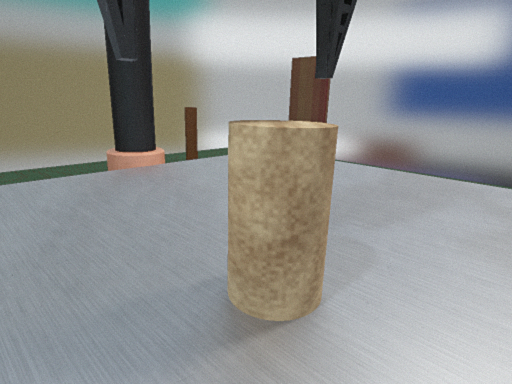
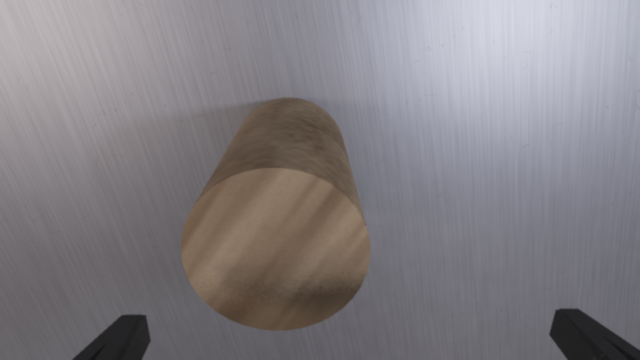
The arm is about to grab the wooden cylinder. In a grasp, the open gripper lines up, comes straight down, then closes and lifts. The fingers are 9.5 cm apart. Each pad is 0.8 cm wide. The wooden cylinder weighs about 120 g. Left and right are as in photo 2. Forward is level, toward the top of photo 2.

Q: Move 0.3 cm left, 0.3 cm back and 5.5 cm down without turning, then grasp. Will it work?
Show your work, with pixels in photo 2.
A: Open fingertips: (194, 224) and (459, 222)
Their height above the table: 6.0 cm
Way in: clear.
The fingers overlap it by 3.2 cm from their tips.
Width at the pads: 5.1 cm
Once gripped, the pads press on it about 15° from head-on.
Weight: about 120 g
Center of mass: (285, 190), 0.7 cm horizontally from the middle of where it's gripped
The pads can hold that.
Answer: Yes.

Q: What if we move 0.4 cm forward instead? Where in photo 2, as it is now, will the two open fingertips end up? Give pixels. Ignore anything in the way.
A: (145, 312) and (555, 306)

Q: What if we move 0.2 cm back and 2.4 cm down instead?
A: (179, 272) and (506, 268)

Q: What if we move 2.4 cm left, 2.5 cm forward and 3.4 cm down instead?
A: (92, 175) and (426, 173)

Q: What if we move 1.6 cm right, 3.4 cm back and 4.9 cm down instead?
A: (252, 306) and (505, 302)
